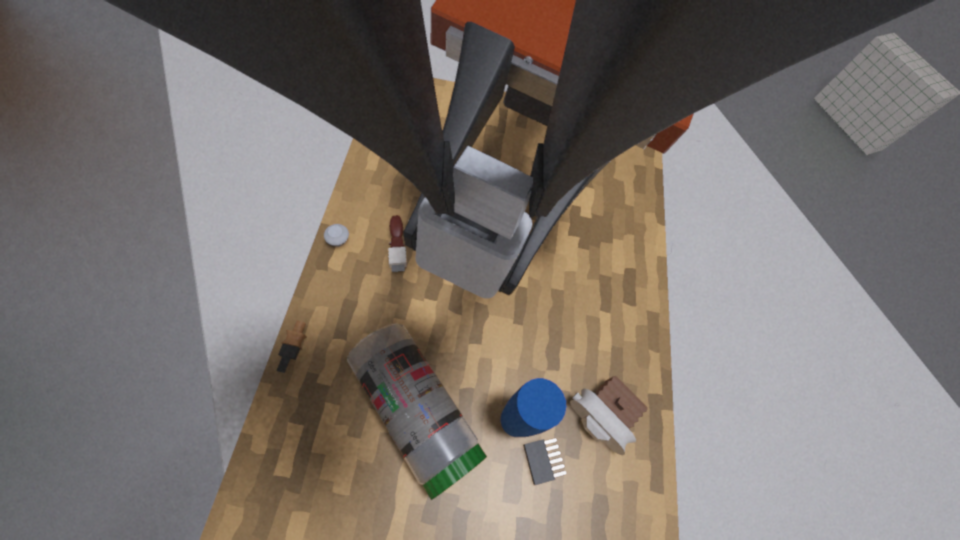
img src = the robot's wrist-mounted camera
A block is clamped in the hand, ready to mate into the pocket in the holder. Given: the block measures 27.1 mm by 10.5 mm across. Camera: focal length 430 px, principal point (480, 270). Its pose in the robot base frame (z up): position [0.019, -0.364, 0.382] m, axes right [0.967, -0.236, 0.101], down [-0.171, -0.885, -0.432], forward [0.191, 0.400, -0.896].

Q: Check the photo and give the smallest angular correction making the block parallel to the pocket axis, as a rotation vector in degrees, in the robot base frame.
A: [0, 4, 0]
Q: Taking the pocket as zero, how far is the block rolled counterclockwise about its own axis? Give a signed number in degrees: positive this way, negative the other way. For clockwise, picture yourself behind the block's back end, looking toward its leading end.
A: -3
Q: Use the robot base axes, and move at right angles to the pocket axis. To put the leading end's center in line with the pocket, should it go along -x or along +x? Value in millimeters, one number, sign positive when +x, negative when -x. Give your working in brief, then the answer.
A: Move right ≈ -6.1 mm, along [0.88, -0.47, -0.07]
Move to the far side ≈ 1.1 mm, along [0.48, 0.88, 0.02]
x: -6.1 × 0.88 + 1.1 × 0.48 = -4.8 mm
So: -4.8
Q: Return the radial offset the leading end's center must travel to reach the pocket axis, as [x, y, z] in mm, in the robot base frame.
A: [-4.8, 3.9, 0.5]
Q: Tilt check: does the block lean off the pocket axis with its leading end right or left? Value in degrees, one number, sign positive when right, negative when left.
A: 3
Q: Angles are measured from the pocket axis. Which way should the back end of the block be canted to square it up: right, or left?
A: It should be canted right.
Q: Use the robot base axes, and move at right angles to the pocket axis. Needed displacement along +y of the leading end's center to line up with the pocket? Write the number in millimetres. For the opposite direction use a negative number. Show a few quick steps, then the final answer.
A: Move right ≈ -6.1 mm, along [0.88, -0.47, -0.07]
Move to the far side ≈ 1.1 mm, along [0.48, 0.88, 0.02]
y: -6.1 × -0.47 + 1.1 × 0.88 = 3.8 mm
So: 3.8
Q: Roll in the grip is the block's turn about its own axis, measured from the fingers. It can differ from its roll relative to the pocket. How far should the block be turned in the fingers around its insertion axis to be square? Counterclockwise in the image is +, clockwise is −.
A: 25°
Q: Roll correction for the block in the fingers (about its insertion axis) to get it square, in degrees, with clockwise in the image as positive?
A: -25°
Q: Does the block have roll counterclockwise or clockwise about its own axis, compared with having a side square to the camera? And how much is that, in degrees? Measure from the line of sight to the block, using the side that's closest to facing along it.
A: 16 degrees clockwise
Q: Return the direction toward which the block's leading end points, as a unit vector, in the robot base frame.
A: [0.01, 0.05, -1.00]
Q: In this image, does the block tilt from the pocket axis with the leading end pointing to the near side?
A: No
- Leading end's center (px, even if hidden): (486, 215)
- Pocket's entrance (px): (470, 217)
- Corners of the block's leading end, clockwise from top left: (463, 192), (519, 220), (509, 238), (452, 210)
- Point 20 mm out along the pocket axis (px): (477, 191)
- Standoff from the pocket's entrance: 7.2 mm
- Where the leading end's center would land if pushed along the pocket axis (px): (483, 224)
